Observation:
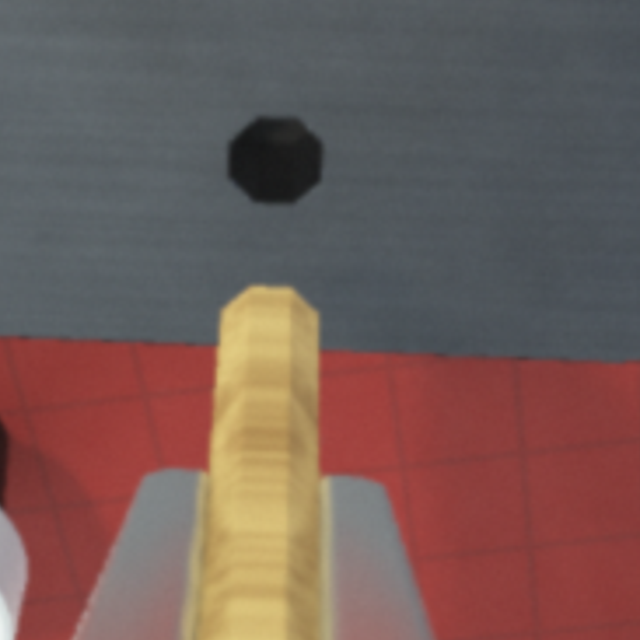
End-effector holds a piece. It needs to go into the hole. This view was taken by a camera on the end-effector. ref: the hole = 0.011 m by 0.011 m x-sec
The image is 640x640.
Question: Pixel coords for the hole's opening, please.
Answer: (276, 162)
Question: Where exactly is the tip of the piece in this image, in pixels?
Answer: (269, 327)
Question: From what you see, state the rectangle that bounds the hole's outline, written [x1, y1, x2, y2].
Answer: [229, 117, 323, 205]
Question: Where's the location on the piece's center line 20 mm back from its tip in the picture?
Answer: (265, 441)
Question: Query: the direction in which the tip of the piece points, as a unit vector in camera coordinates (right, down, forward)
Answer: [0.02, -0.62, 0.79]
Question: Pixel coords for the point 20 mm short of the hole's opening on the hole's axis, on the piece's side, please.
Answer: (272, 244)
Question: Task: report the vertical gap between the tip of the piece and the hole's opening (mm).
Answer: 37
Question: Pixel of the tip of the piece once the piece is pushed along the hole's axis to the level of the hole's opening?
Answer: (276, 162)
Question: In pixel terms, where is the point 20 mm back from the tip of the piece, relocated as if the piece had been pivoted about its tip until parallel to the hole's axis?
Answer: (265, 441)
